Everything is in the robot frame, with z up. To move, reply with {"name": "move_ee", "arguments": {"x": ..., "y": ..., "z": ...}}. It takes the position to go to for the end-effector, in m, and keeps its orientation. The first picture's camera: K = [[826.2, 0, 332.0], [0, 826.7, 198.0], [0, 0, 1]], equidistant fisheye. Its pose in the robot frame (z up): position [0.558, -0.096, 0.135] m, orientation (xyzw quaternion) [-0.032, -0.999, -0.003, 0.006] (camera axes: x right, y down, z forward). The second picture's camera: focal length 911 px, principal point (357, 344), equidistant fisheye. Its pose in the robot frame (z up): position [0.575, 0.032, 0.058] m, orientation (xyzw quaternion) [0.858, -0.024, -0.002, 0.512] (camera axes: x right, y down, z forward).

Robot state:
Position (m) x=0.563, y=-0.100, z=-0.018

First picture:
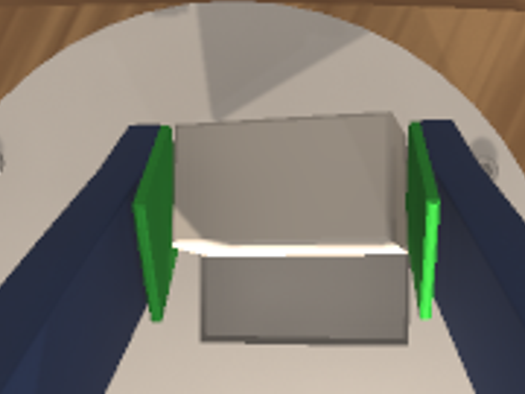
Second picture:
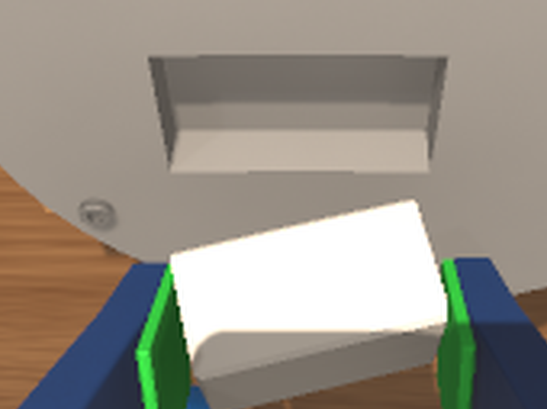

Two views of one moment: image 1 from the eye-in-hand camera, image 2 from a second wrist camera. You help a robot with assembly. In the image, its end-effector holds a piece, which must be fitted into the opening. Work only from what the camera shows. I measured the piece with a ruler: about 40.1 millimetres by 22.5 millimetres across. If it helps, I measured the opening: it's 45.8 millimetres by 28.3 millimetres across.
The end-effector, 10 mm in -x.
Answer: {"name": "move_ee", "arguments": {"x": 0.553, "y": -0.100, "z": -0.018}}
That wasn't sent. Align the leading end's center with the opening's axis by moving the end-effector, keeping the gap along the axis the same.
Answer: {"name": "move_ee", "arguments": {"x": 0.565, "y": -0.082, "z": -0.018}}
